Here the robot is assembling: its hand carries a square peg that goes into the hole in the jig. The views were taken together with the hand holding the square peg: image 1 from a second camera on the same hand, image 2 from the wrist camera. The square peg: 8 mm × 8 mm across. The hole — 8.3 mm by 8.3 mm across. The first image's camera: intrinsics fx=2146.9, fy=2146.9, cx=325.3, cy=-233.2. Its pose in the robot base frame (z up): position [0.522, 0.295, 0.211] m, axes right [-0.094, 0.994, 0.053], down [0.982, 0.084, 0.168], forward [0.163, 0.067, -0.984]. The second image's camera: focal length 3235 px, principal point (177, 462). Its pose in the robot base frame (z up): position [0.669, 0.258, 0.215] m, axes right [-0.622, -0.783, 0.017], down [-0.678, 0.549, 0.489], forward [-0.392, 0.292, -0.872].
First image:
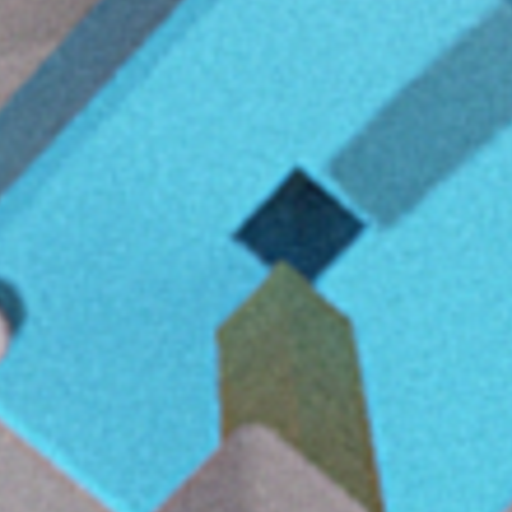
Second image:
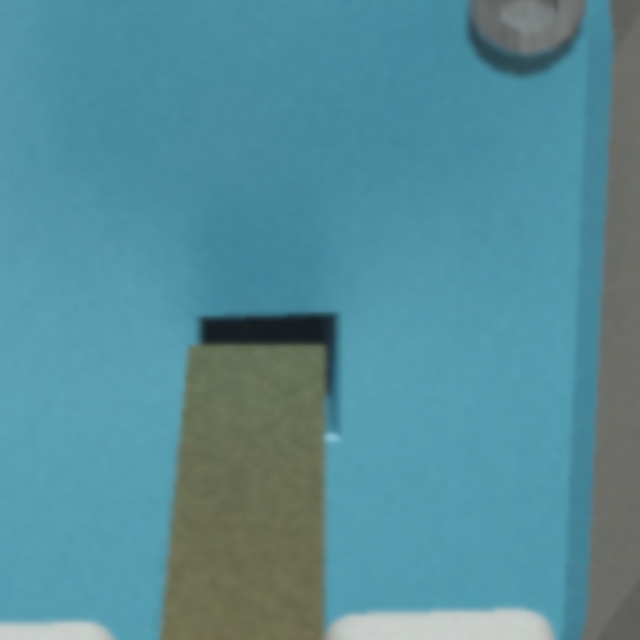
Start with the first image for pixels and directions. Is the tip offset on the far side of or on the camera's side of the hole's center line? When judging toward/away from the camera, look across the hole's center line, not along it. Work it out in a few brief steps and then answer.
The first image: tip at (284, 324), hole at (301, 230)
The second image: tip at (257, 407), hole at (268, 379)
Let g be the gap along the axis, d the offset away from the first image's camera, and s the offset to the right in the first image
s ≈ -2.1 mm
In the first image it looks 7.2 mm out along the axis: 0.37 g + 0.93 d + 0.01 s = 7.2
In the second image it looks 1.6 mm out along the axis: 0.47 g - 0.64 d + 0.61 s = 1.6
Solving: g = 10.8 mm, d = 3.5 mm
Final answer: Far side
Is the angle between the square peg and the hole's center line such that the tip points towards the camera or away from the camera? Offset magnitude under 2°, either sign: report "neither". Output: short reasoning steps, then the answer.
If it were straight, the square peg would be seen about 24° from end-on
It's seen about 28° from end-on
Its rear end leans 28 - 24 = 4° away from the camera, so its tip points towards the camera
Final answer: Towards
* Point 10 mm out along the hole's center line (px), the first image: (306, 277)
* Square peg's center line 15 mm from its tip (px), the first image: (294, 423)
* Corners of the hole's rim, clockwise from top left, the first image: (298, 164), (370, 226), (304, 296), (232, 235)
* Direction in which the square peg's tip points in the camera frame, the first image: [-0.07, -0.24, 0.97]
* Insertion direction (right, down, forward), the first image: [-0.05, -0.17, 0.98]
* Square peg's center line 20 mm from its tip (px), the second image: (249, 574)
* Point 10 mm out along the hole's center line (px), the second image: (275, 458)
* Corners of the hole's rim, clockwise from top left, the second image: (200, 321), (336, 317), (336, 436), (202, 440)
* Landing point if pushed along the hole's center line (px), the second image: (251, 323)
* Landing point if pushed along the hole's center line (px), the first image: (280, 270)
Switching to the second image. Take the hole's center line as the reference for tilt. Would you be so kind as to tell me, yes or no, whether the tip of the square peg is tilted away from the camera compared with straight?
Yes
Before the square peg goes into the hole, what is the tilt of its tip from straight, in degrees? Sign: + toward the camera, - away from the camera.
-2°
